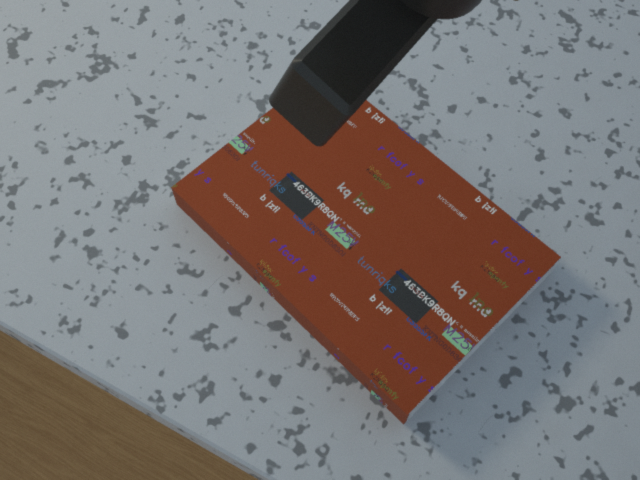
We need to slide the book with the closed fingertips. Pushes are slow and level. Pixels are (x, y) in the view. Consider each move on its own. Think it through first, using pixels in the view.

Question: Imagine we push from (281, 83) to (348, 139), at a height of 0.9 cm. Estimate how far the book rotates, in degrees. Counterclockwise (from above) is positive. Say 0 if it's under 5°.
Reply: Center of mass: (360, 229)
Looking along the push, its line passes 4.5 cm left of the center of mass.
Pushing on the left turns it clockwise.
Answer: -11

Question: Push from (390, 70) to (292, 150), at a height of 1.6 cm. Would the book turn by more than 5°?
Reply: Center of mass: (360, 229)
Looking along the push, its line passes 7.3 cm right of the center of mass.
Pushing on the right turns it counterclockwise.
Answer: Yes.

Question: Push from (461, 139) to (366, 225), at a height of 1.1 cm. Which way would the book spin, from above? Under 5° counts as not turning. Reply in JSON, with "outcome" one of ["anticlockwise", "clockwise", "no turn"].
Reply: Center of mass: (360, 229)
The line of the push goes through the center of mass.
That leaves almost no lever to turn it.
Answer: {"outcome": "no turn"}
